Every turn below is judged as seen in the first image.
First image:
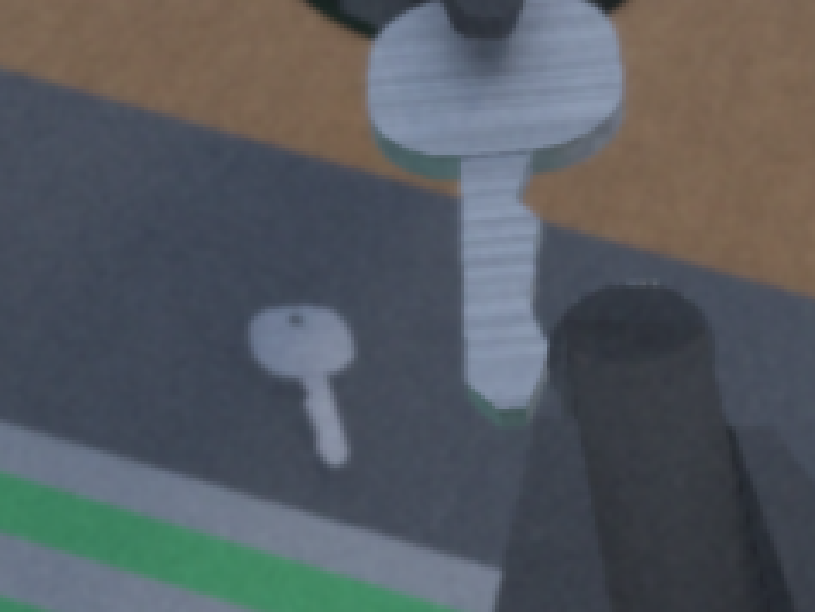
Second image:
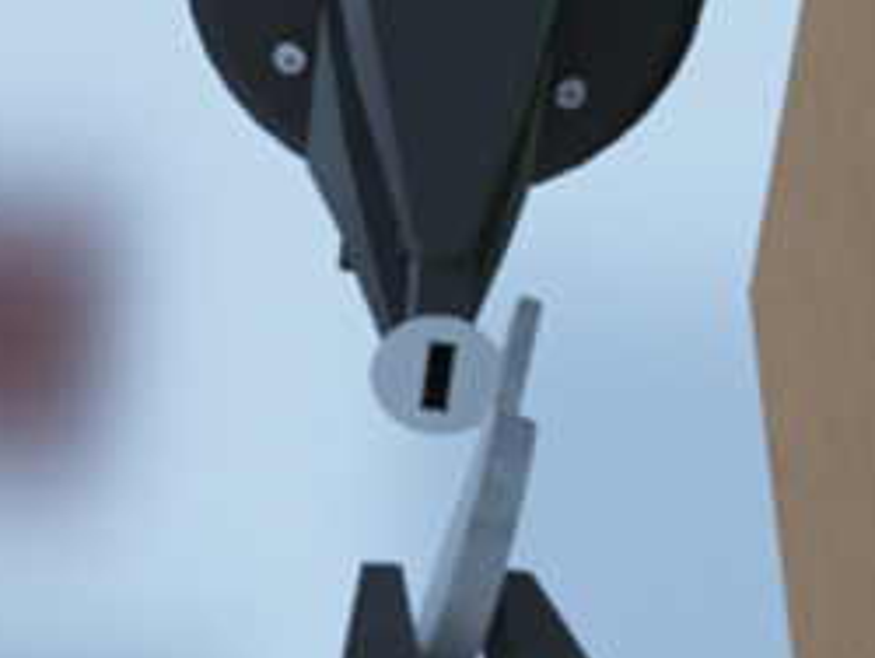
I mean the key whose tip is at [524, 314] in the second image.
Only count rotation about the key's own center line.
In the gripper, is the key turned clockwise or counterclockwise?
counterclockwise

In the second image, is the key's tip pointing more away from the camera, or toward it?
away

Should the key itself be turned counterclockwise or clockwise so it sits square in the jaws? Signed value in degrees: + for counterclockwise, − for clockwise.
-10
